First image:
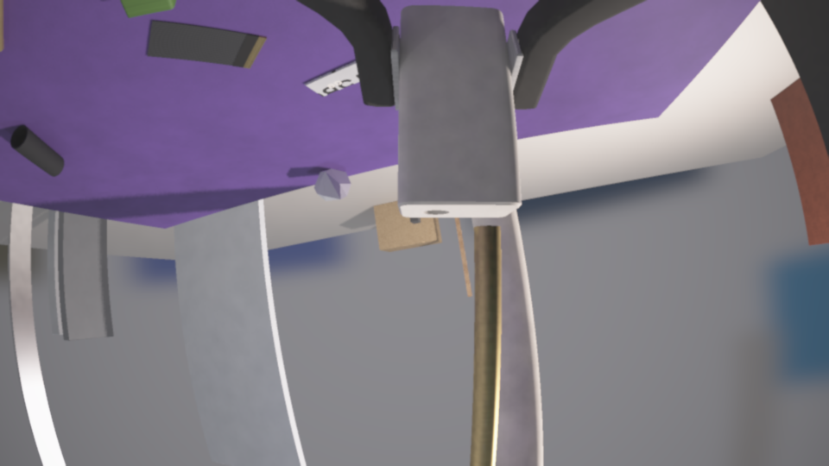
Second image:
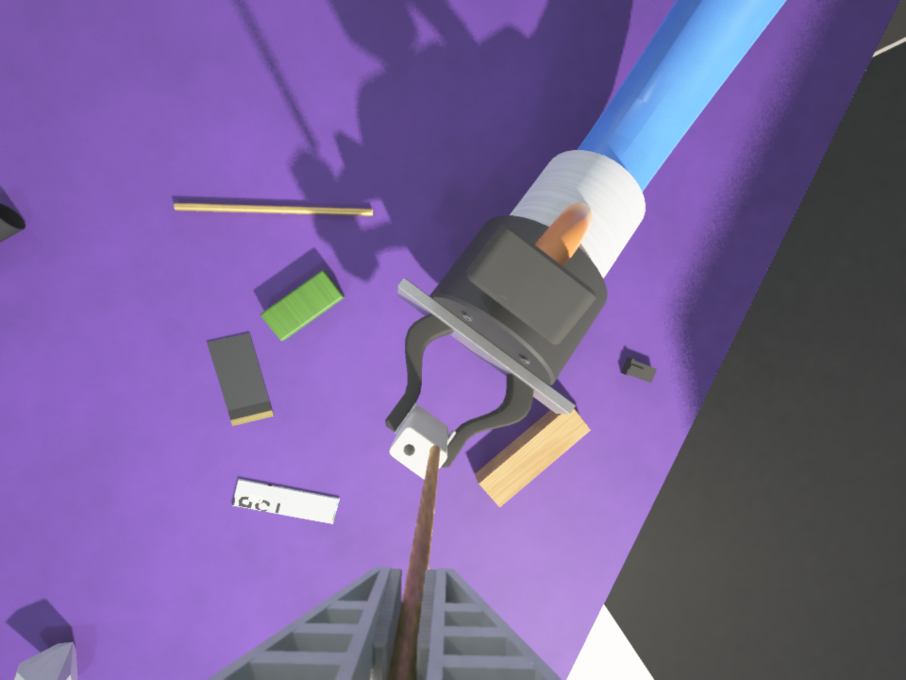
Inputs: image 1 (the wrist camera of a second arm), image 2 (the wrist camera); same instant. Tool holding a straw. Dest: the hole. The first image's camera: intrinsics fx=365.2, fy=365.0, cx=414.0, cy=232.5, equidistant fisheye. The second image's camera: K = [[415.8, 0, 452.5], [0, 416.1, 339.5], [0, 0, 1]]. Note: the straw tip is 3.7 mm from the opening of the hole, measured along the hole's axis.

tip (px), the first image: (487, 227)
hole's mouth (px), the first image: (435, 212)
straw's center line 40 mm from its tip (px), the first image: (483, 449)
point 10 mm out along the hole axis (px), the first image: (436, 265)
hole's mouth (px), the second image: (409, 450)
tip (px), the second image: (435, 450)
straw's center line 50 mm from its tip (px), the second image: (427, 505)
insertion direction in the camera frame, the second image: [0.00, -0.06, 1.00]
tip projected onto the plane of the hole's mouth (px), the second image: (435, 447)
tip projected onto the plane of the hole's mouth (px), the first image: (486, 205)

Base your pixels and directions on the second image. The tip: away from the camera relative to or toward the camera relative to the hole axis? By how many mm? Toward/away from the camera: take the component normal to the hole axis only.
toward, 3.5 mm

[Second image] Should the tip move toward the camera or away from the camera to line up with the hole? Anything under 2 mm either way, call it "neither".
away

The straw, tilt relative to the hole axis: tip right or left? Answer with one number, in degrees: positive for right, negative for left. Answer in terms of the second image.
0

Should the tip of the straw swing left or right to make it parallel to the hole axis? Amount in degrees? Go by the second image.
0°
